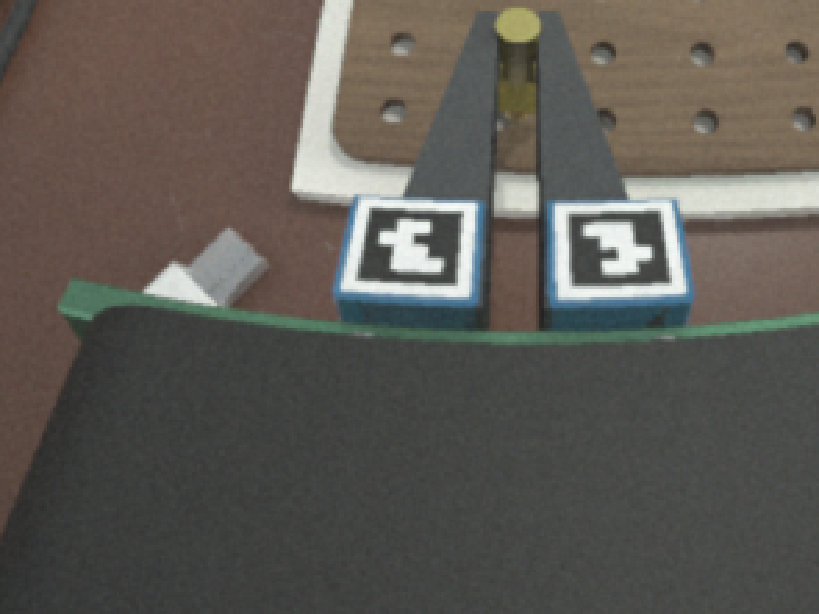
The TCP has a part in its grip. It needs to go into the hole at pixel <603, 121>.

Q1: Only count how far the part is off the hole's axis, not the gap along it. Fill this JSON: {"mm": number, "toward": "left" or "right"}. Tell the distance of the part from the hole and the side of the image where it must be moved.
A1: {"mm": 19.4, "toward": "right"}

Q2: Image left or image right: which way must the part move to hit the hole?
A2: Image right

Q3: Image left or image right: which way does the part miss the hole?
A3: Image left
